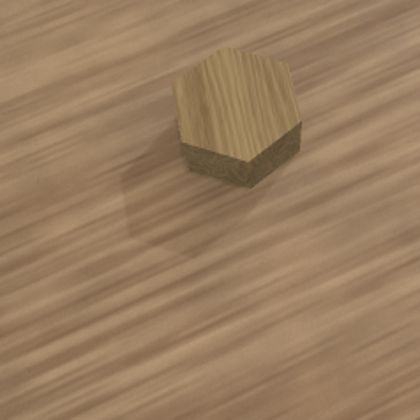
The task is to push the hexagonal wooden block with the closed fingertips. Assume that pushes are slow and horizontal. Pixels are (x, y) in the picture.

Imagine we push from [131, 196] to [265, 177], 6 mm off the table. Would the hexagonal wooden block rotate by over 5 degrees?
Yes
